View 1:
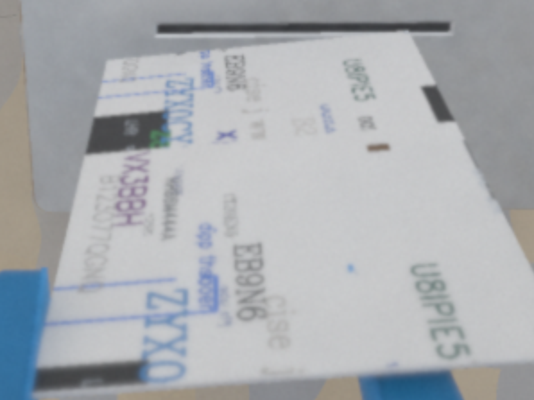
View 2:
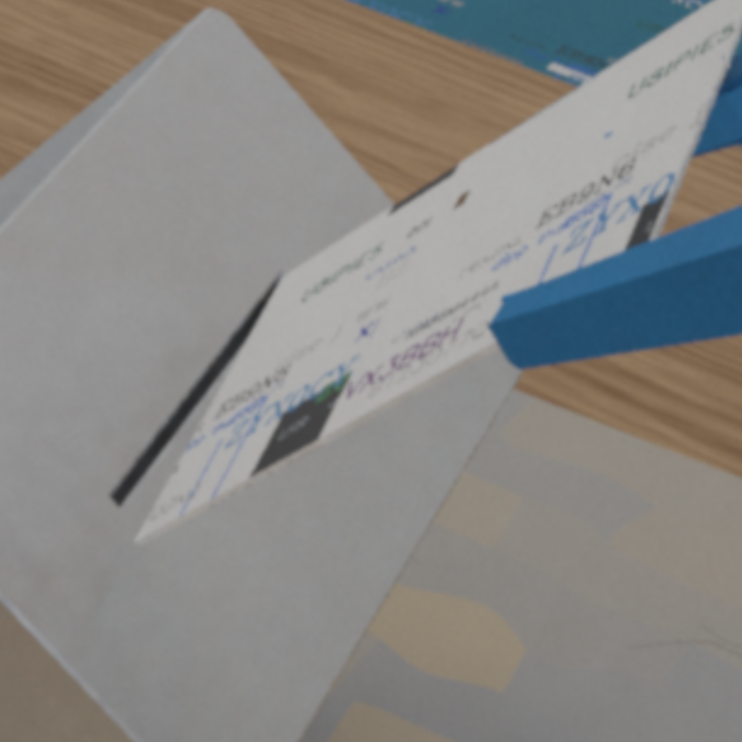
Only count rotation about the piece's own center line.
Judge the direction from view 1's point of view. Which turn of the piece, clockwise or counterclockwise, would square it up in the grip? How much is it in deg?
clockwise, 6.5°
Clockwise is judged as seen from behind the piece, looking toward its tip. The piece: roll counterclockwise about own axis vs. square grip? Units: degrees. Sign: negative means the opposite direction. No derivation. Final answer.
6.5
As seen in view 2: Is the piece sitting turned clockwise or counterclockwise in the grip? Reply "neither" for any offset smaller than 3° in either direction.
counterclockwise
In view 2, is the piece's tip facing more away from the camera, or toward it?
away
